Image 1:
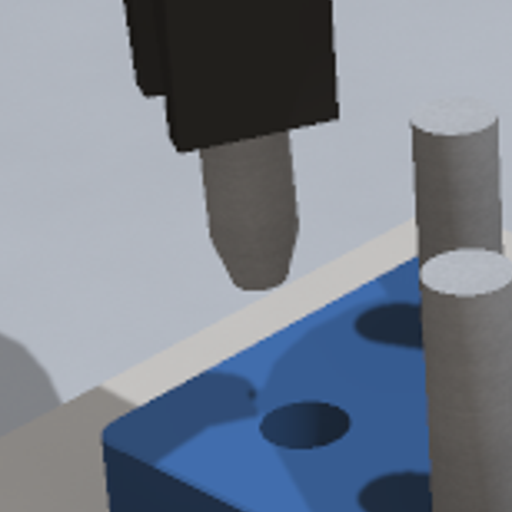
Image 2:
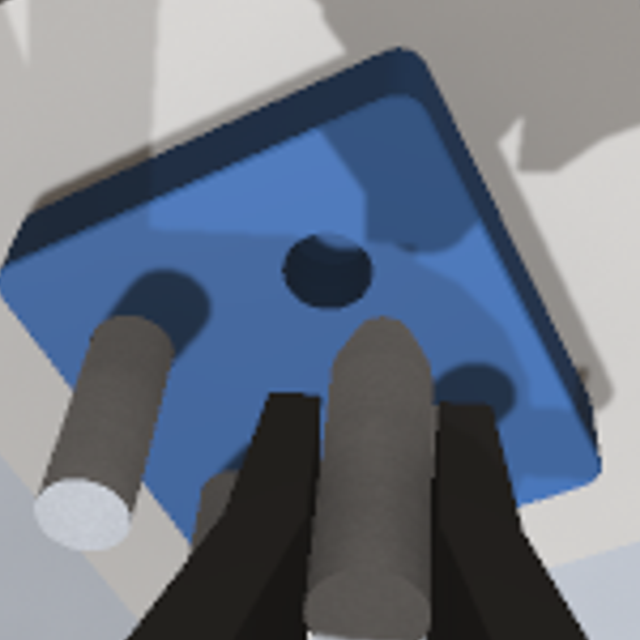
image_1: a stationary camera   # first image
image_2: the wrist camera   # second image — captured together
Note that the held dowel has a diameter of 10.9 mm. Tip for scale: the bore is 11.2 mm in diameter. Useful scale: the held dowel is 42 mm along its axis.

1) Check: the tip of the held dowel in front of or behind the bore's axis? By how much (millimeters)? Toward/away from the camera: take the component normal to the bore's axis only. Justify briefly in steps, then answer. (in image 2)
Image 2: tip at (383, 342), bore at (327, 272)
Image 1: tip at (259, 277), bore at (305, 425)
Let g be the gap along the axis, d the offset away from image 2's camera, and s the offset to the right in image 2
s ≈ 7.1 mm
In image 2 it looks 7.1 mm out along the axis: 0.54 g + 0.84 d - 0.03 s = 7.1
In image 1 it looks 18.5 mm out along the axis: 0.85 g + 0.12 d + 0.51 s = 18.5
Solving: g = 17.9 mm, d = -2.8 mm
Answer: In front, 2.8 mm

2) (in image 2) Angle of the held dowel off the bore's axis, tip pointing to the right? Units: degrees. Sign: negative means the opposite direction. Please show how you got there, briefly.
Tip at (383, 342)
30 mm back along its center line: (372, 520)
If it were straight, that would be at (375, 529)
The difference has a component of 3.7 px to the left
At about 10.75 px/mm, that's 3.7 / 10.75 = 0.3 mm
Its back end leans asin(0.3 / 30) = 1° that way, so its tip points to the right
Answer: 1

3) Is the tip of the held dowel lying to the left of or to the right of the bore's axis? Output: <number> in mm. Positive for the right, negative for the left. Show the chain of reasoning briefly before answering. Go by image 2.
Tip at (383, 342), bore at (327, 272)
Gap along the axis ≈ 17.8 mm
Pushed straight in, it lands at (386, 257)
Its miss has a component of 57.7 px to the right
Scale that way ≈ 8.16 px/mm
Offset = 57.7 / 8.16 = 7.1 mm
Answer: 7.1

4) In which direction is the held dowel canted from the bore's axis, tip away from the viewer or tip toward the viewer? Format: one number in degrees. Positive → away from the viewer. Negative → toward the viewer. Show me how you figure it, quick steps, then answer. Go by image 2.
If it were straight, the held dowel would be seen about 36° from end-on
It's seen about 34° from end-on
Its back end leans 36 - 34 = 2° toward the viewer, so its tip points away from the viewer
Answer: 2

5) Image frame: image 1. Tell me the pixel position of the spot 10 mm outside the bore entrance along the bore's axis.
(300, 355)

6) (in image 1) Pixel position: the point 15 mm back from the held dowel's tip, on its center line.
(247, 169)

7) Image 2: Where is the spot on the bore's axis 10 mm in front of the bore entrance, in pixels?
(322, 318)

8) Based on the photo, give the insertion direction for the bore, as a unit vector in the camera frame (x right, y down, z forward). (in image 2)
[0.07, -0.61, 0.79]

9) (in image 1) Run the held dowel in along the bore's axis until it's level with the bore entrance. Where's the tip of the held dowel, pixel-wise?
(269, 401)

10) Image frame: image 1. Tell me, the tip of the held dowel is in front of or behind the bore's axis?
Behind

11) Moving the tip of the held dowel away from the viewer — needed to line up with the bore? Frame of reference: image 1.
No
